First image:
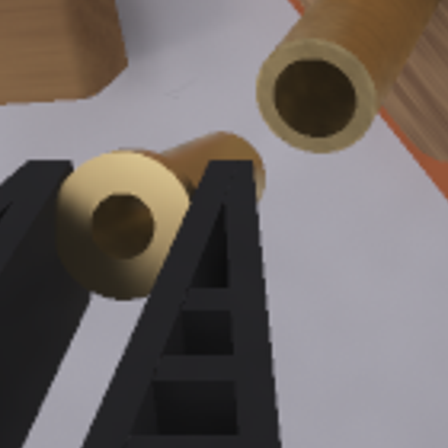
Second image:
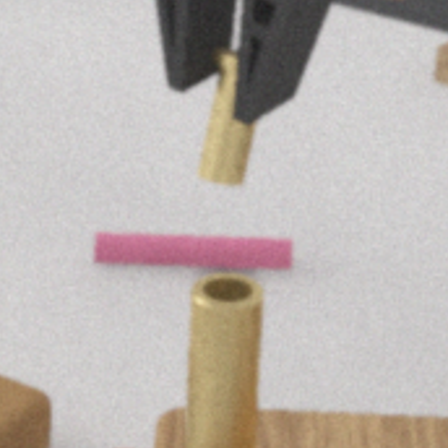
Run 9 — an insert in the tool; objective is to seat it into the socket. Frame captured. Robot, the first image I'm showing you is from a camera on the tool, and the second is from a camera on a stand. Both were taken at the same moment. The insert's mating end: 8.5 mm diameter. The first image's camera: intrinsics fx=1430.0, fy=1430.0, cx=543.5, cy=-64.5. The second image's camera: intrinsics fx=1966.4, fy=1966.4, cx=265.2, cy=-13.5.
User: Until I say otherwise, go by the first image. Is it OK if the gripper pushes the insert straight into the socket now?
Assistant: Not yet. Tilt the insert's back end 17° toward the bottom of the picture, pivoting on its tip. Shift the insert 3.3 mm right and 0.5 mm toward the bottom of the picture. Then guide it straight in.
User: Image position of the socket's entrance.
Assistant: (314, 98)
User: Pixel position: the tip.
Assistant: (221, 177)
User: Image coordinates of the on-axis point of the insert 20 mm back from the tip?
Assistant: (135, 220)
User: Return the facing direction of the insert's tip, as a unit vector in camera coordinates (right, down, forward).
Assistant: [0.12, 0.00, 0.99]
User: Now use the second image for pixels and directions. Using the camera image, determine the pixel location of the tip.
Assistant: (220, 179)
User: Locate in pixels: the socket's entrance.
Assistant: (227, 289)
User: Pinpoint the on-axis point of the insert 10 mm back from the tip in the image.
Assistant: (232, 124)
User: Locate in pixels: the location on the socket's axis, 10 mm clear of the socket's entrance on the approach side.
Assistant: (230, 239)
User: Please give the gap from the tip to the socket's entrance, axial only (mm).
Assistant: 20.4 mm
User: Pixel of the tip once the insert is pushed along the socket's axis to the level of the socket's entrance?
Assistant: (215, 282)
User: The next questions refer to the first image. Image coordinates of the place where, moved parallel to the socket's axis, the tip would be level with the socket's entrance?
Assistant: (284, 92)
